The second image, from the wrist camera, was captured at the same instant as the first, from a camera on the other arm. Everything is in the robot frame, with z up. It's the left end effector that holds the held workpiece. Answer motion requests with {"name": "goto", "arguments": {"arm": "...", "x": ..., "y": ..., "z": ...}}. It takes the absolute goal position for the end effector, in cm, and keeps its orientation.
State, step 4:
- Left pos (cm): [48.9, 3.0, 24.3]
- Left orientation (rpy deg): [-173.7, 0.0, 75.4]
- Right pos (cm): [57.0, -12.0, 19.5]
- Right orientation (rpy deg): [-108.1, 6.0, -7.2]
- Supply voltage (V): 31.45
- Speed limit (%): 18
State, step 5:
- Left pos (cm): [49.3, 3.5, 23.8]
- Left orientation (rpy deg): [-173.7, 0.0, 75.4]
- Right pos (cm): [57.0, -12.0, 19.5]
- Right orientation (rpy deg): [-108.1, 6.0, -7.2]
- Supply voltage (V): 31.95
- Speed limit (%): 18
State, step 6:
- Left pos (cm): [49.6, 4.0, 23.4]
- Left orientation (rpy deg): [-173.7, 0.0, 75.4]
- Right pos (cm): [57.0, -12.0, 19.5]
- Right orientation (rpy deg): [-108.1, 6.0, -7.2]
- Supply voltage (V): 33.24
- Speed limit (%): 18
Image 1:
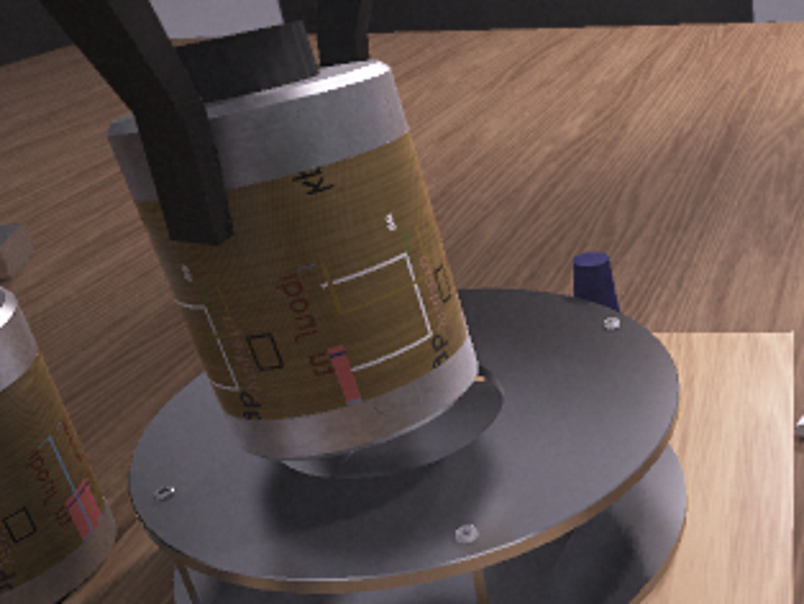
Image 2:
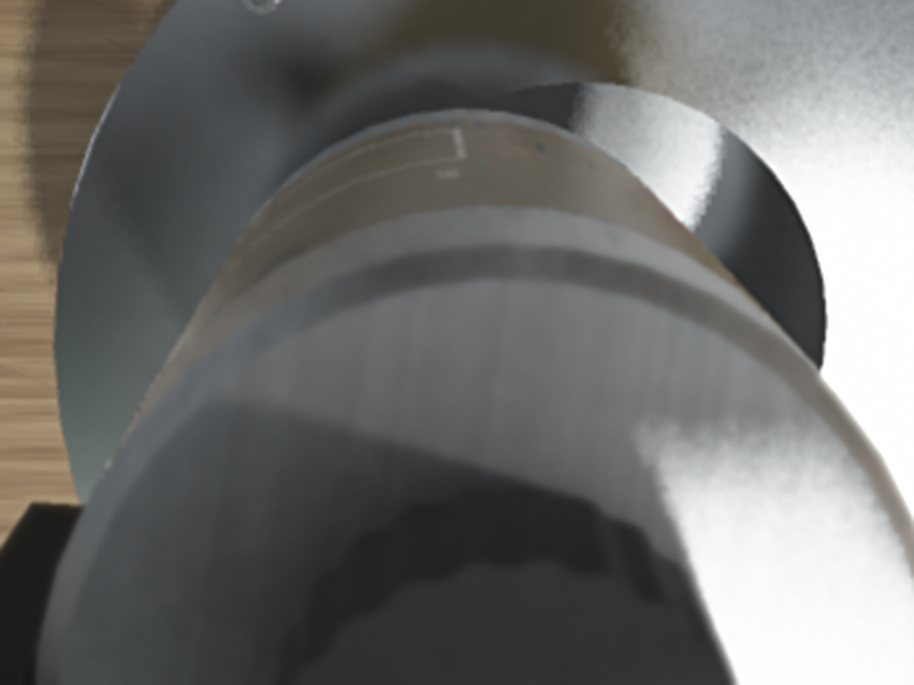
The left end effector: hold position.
{"name": "goto", "arguments": {"arm": "left", "x": 49.6, "y": 4.0, "z": 23.4}}
